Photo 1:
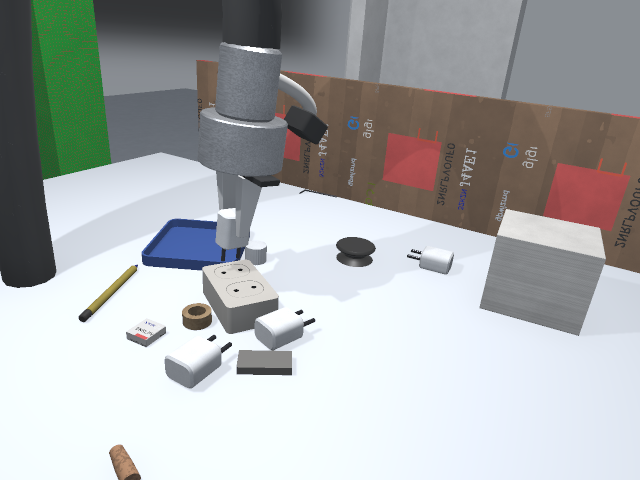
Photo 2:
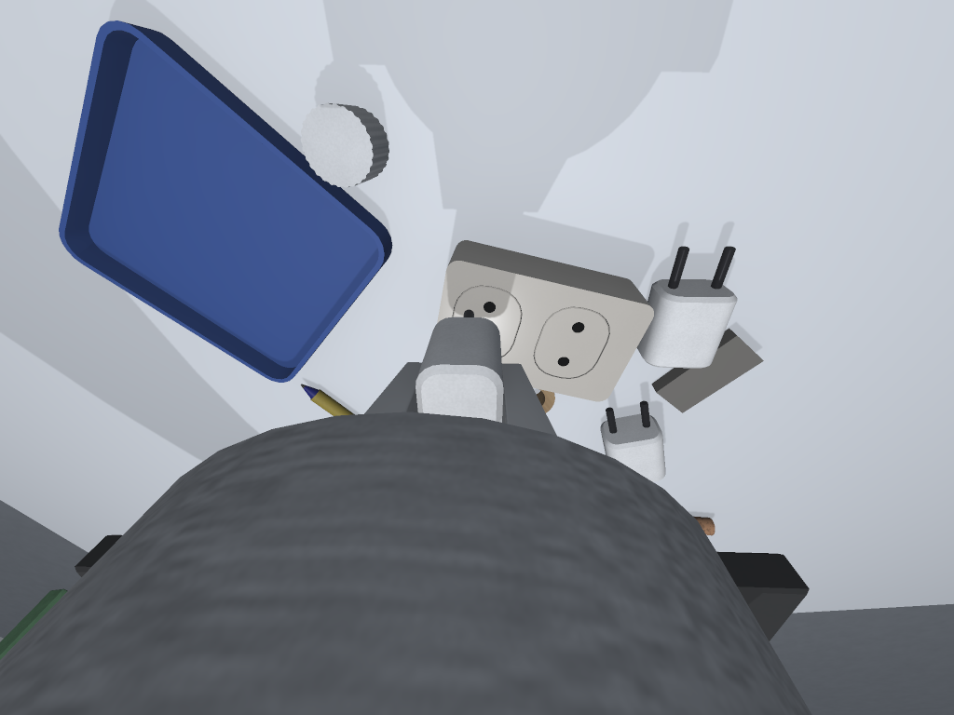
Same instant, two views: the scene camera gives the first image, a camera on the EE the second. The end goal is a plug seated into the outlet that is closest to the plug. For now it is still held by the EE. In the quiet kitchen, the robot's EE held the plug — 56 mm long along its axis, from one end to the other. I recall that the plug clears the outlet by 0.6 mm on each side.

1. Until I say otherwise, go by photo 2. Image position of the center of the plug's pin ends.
(469, 334)

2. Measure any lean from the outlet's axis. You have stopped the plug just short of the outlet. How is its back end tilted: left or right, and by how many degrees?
Right, 2°

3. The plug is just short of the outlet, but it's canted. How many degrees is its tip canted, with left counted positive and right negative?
+2°

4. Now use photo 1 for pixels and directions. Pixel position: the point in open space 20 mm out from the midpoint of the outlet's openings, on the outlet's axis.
(232, 254)

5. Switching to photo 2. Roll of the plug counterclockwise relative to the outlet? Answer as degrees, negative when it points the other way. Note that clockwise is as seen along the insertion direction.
12

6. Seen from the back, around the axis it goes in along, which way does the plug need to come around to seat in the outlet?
Clockwise

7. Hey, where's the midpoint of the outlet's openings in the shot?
(484, 325)

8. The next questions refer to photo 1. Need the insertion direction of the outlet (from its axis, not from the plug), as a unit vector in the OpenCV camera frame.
[-0.07, 0.91, 0.41]

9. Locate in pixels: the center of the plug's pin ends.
(230, 259)

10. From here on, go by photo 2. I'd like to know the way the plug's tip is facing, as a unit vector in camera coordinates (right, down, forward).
[0.03, -0.48, 0.88]

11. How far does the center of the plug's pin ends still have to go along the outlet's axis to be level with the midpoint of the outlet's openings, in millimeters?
11.5 mm

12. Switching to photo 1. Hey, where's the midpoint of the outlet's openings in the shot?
(232, 271)

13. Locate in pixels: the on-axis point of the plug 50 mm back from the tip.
(234, 217)

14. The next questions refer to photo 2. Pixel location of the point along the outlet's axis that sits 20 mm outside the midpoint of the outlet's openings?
(482, 348)

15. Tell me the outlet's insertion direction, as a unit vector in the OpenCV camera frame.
[0.08, -0.55, 0.83]

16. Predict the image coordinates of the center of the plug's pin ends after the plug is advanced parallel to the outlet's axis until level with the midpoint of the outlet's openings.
(471, 322)

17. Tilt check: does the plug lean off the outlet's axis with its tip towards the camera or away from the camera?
away

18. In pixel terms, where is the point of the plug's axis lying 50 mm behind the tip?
(461, 404)

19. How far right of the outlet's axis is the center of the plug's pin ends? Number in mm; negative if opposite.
-6.2

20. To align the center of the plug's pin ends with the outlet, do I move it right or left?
right

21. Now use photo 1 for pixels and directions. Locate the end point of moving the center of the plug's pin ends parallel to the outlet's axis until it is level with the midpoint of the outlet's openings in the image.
(230, 268)
